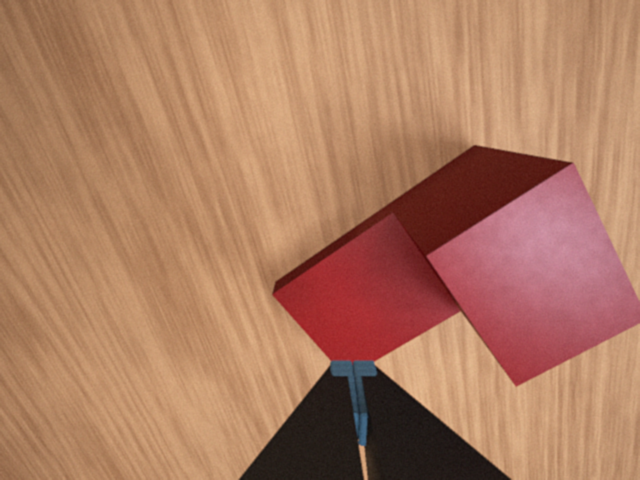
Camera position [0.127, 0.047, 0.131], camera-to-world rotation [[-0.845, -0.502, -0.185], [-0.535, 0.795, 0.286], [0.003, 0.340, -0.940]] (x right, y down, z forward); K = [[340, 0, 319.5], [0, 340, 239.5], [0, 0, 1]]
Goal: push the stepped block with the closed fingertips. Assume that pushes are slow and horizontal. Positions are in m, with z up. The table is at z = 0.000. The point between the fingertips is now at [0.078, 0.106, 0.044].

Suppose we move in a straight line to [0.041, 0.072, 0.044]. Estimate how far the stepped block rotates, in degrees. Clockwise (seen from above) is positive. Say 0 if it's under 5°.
-22

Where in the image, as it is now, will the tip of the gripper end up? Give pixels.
[513, 349]

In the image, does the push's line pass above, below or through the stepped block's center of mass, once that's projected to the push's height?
Below it

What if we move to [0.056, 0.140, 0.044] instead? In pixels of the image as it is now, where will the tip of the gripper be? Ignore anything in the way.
[348, 465]

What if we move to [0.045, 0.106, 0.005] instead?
[404, 342]

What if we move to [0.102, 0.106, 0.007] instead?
[294, 283]

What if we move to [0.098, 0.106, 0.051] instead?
[293, 359]
